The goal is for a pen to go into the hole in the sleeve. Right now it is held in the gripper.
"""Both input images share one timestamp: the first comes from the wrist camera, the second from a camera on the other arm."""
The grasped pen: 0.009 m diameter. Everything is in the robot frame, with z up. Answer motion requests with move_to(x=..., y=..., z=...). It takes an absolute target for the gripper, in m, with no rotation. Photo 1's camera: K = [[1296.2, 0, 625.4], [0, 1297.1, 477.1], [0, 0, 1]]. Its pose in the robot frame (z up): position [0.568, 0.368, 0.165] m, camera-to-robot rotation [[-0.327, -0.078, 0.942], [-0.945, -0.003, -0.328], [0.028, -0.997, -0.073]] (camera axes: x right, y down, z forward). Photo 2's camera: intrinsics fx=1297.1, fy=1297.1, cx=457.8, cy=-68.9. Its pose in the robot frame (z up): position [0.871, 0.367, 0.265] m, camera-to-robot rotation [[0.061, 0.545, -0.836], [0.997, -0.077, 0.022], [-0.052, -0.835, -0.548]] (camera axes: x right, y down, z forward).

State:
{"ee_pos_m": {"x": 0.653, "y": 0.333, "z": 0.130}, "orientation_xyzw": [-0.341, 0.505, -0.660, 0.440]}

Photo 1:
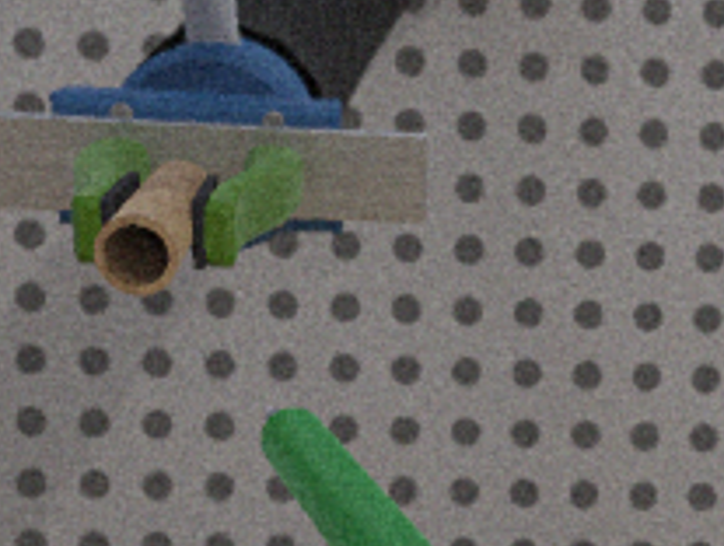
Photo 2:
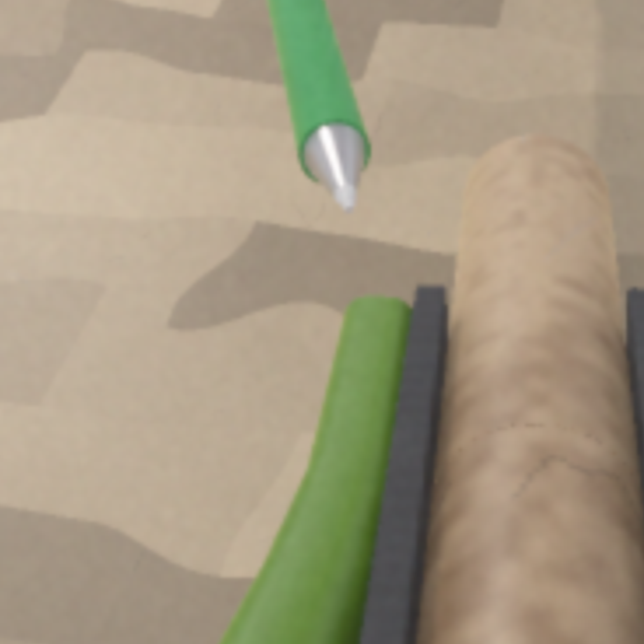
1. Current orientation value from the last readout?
[-0.341, 0.505, -0.660, 0.440]
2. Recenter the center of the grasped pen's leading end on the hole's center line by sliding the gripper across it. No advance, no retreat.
move_to(x=0.651, y=0.355, z=0.146)
